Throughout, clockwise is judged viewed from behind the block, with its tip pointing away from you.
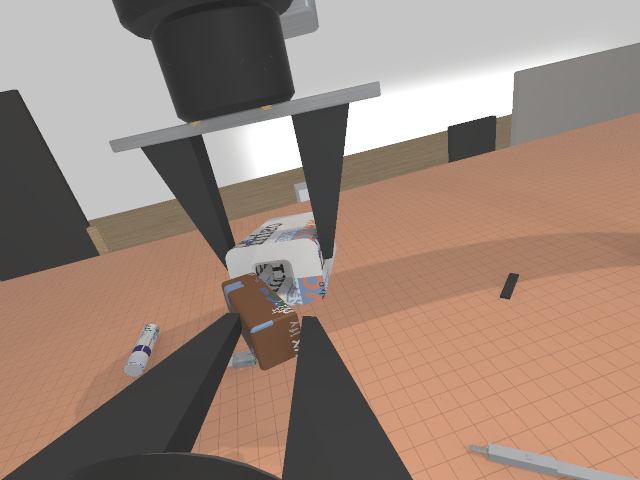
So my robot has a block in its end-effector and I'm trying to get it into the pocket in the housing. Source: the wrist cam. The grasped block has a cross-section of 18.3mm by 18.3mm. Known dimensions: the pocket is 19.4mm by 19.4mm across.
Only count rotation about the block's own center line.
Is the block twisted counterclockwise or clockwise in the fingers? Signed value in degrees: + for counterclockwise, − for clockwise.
14
